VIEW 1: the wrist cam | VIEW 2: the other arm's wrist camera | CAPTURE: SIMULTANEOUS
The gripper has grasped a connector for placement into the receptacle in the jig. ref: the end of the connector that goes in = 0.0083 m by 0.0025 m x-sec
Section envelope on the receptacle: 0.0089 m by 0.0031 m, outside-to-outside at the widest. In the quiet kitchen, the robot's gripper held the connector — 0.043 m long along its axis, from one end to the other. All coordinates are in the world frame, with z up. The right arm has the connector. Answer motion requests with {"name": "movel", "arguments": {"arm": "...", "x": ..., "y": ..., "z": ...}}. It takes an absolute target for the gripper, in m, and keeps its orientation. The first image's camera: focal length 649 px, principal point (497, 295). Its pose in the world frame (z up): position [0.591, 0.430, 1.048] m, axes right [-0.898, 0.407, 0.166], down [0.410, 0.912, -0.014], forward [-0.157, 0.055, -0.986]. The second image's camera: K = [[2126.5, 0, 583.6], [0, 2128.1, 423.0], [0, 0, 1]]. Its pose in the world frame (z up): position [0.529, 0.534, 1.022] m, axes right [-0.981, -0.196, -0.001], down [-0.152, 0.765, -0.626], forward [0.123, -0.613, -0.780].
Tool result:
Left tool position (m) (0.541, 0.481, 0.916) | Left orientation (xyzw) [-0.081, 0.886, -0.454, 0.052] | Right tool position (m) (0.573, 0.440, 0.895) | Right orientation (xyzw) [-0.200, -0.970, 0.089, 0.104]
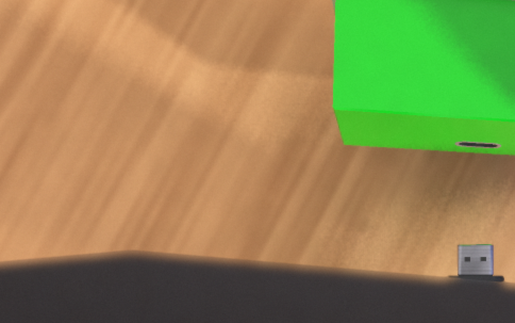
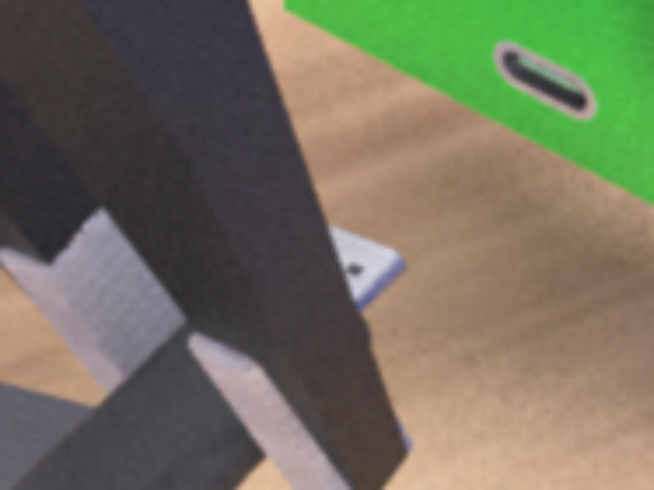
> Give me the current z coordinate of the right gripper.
0.895 m
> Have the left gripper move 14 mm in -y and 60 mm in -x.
{"name": "movel", "arguments": {"arm": "left", "x": 0.481, "y": 0.467, "z": 0.916}}
